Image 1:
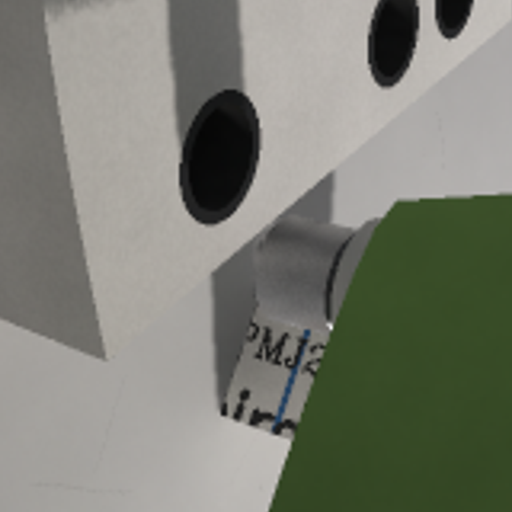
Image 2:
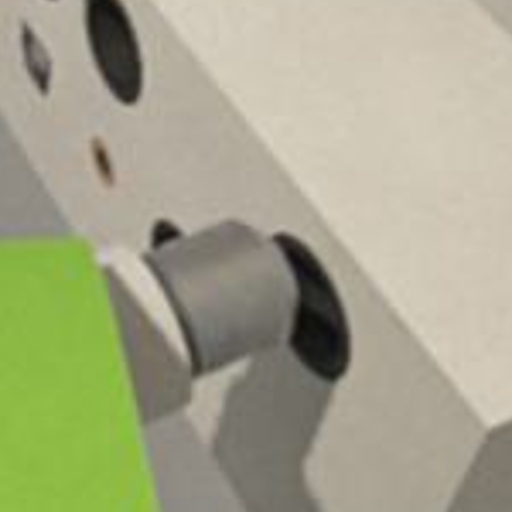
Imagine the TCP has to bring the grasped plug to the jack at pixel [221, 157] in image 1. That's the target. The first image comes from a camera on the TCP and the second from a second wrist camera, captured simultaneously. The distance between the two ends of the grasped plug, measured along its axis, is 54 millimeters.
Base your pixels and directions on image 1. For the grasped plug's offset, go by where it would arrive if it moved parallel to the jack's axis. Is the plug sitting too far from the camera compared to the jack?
Yes
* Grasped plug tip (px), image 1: [272, 265]
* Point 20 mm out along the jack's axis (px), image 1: [360, 191]
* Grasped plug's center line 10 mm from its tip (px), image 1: [340, 281]
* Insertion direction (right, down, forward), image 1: [-0.91, -0.19, 0.38]
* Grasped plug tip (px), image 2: [271, 272]
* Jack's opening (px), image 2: [304, 306]
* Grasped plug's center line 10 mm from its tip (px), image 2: [184, 310]
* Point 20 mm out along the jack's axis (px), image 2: [143, 369]
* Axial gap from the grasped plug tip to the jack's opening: 7.7 mm
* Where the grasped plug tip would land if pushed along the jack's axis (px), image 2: [336, 248]
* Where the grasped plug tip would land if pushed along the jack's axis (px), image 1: [222, 250]
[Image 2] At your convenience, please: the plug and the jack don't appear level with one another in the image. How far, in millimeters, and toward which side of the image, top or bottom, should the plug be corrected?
Toward the bottom, 4.5 mm
